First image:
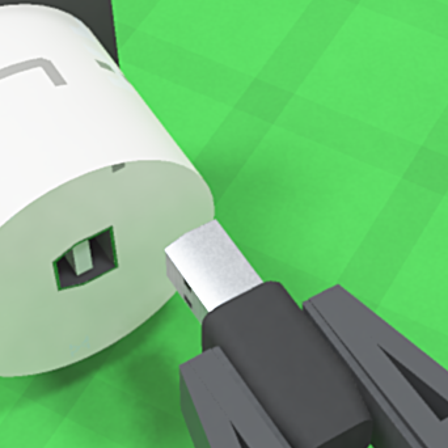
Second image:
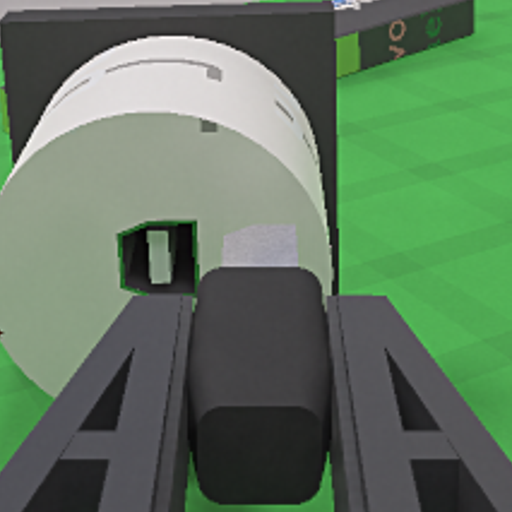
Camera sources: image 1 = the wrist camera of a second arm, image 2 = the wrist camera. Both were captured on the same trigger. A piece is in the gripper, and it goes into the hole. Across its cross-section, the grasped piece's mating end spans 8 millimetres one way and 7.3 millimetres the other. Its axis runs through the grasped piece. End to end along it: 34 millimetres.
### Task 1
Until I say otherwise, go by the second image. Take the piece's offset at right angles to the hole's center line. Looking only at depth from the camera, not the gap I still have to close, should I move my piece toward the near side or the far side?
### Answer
Toward the far side.
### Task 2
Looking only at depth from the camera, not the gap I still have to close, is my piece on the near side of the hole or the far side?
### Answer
It's on the near side.
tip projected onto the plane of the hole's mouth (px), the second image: (259, 229)
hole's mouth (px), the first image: (85, 261)
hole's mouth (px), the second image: (158, 260)
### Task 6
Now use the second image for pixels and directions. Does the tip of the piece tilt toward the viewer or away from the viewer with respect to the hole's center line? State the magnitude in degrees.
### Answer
0°
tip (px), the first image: (190, 249)
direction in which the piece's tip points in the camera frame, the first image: [-0.54, -0.67, 0.51]
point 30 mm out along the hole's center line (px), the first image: (204, 437)
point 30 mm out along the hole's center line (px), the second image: (129, 413)
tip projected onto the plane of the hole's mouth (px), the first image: (160, 208)
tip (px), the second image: (259, 259)
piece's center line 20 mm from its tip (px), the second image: (259, 360)
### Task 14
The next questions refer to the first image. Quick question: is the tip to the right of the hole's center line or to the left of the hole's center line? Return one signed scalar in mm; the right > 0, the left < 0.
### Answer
11.7
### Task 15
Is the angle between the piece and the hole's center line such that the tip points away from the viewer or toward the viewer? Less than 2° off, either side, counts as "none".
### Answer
none
